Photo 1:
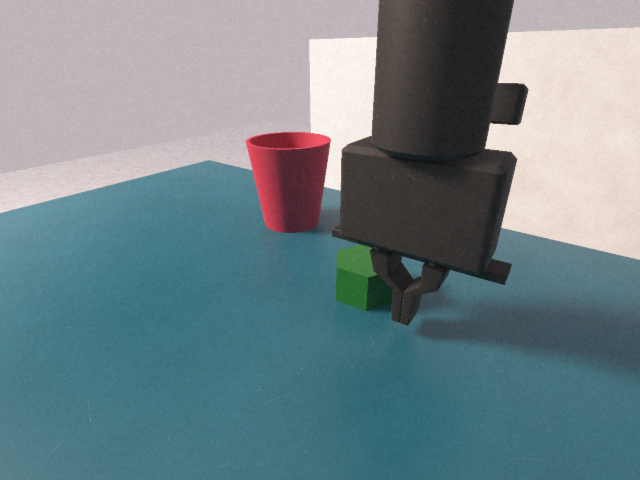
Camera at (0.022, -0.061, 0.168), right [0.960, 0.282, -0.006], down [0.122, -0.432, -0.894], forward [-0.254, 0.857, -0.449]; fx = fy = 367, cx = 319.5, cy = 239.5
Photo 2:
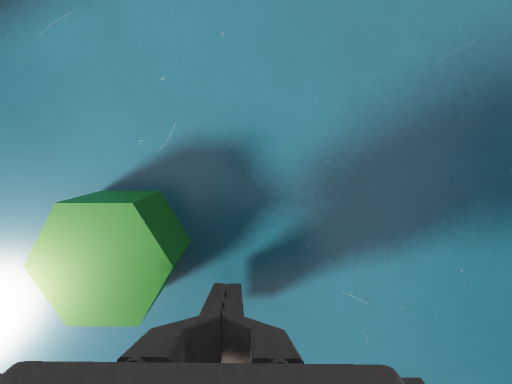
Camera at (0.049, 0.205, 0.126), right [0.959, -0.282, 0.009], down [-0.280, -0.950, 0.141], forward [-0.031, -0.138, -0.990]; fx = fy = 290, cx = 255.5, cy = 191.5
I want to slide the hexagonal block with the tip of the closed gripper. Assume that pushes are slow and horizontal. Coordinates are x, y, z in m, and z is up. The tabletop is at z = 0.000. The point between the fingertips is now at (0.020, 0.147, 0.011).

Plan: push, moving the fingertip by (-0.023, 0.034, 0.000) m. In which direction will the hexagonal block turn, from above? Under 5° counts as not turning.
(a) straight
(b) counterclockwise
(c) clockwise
b

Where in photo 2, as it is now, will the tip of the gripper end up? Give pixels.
(150, 246)

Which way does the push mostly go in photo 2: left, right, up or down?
left

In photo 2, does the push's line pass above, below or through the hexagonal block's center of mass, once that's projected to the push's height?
Above it

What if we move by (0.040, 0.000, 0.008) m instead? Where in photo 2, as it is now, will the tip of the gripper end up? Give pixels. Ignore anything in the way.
(323, 288)

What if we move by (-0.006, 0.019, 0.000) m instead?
(199, 267)
